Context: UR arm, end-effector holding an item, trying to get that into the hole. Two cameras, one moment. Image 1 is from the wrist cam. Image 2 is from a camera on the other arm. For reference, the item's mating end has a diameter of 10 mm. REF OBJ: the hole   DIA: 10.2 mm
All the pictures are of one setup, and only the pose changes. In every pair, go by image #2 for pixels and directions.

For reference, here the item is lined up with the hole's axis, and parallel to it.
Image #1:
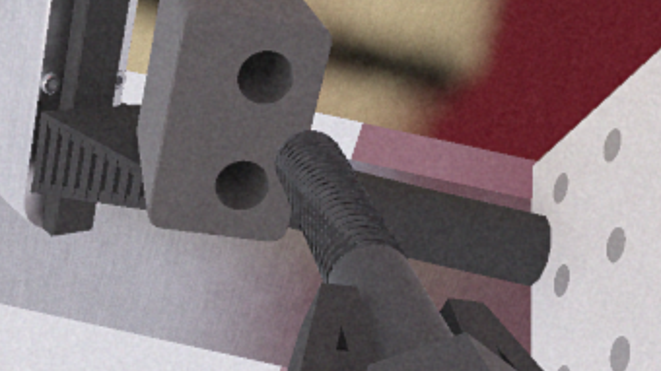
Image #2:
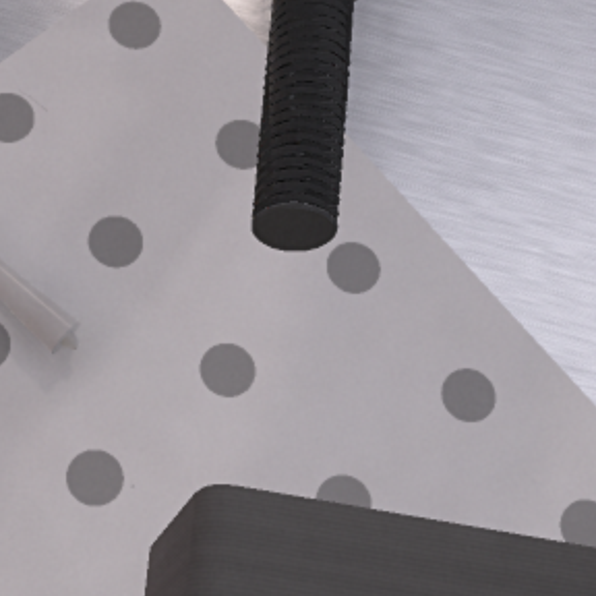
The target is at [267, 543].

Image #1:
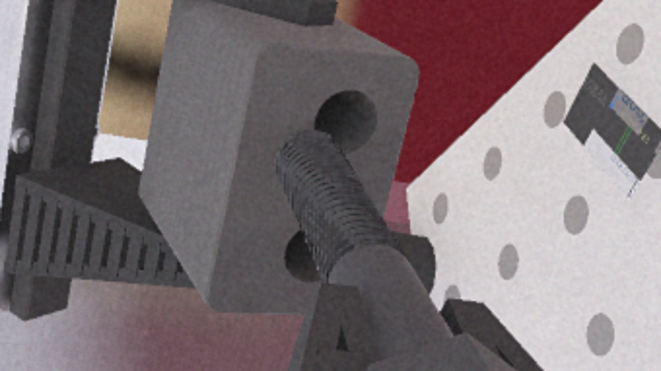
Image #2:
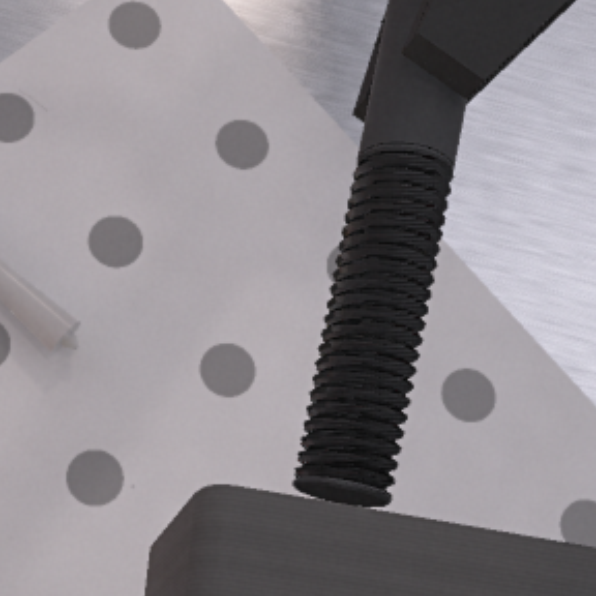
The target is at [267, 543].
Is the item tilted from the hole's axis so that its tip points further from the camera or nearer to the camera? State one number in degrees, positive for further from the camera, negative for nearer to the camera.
9

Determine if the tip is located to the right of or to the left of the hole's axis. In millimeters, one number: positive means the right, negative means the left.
7

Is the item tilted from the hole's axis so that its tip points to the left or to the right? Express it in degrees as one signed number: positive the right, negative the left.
-7

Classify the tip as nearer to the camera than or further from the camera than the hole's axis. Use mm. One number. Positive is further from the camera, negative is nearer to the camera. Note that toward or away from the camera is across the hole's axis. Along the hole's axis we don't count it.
-5

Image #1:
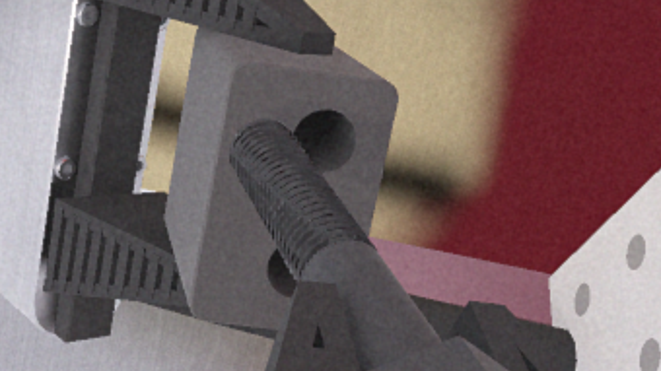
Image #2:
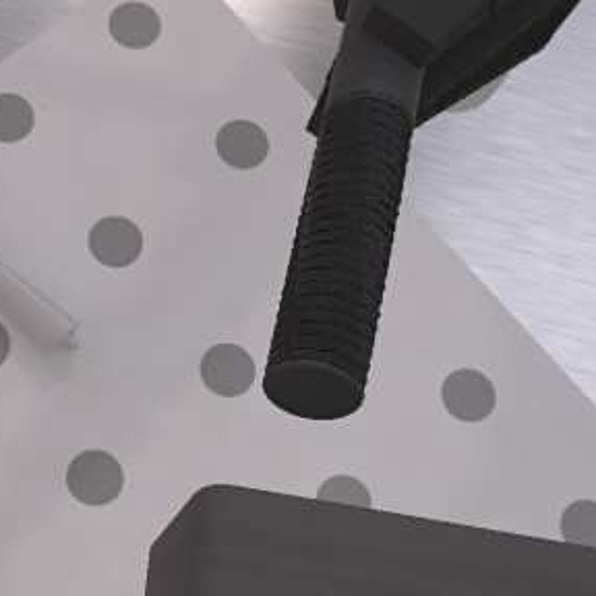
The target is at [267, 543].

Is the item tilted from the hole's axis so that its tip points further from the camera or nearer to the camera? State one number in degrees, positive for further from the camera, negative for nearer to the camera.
-9

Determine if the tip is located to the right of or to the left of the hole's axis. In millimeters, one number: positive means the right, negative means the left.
3

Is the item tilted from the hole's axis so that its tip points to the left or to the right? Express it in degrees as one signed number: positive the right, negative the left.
-6

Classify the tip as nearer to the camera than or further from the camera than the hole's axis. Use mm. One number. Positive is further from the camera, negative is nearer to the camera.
-12

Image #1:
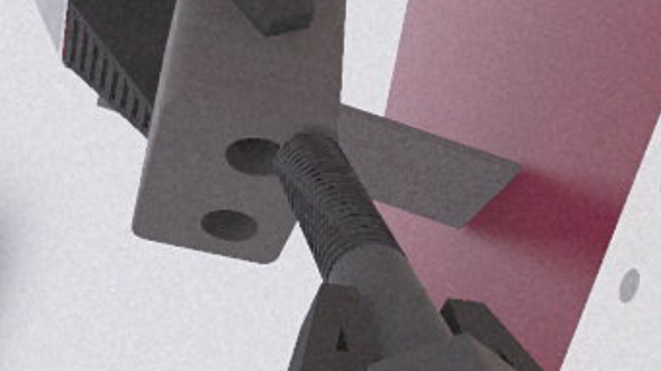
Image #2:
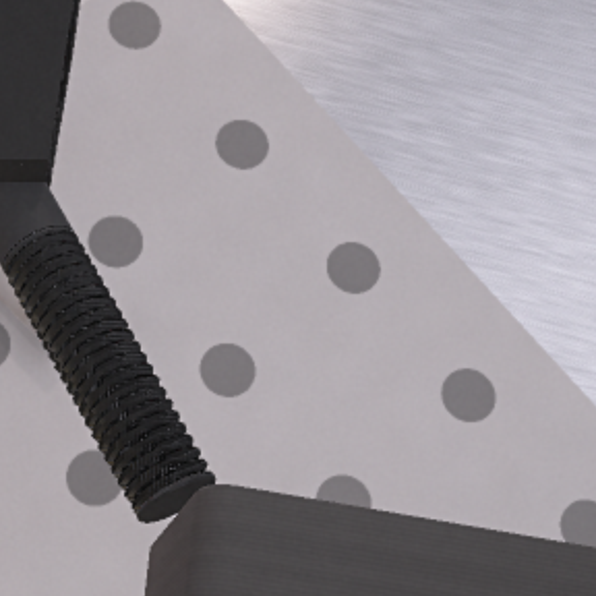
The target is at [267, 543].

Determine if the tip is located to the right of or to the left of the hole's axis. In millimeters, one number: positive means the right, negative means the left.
-10

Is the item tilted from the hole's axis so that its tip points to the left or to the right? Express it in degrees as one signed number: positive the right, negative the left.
34

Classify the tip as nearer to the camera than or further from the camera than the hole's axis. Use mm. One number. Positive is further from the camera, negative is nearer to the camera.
4

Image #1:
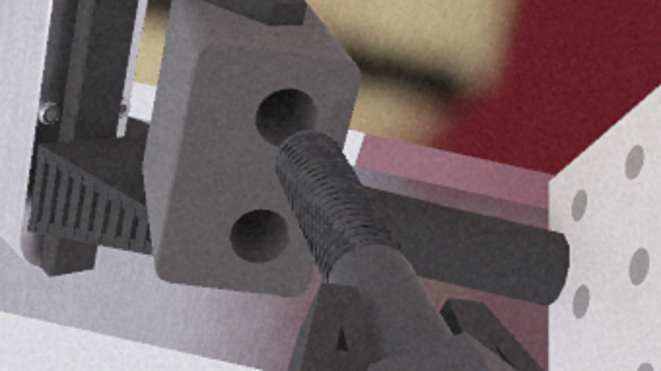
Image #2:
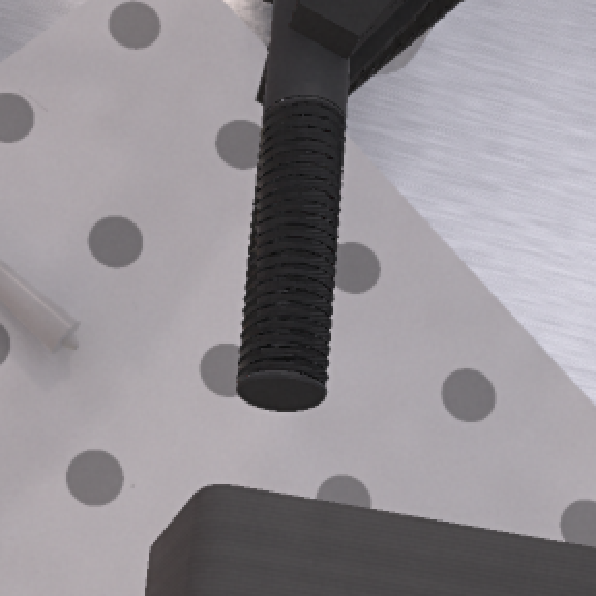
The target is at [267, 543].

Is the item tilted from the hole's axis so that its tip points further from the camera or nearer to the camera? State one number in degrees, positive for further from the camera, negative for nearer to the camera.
0

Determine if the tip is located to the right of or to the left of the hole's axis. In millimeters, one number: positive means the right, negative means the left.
0

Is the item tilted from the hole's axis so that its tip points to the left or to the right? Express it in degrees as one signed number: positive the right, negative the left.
0

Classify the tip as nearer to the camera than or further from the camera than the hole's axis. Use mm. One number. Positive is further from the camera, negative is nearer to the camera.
0
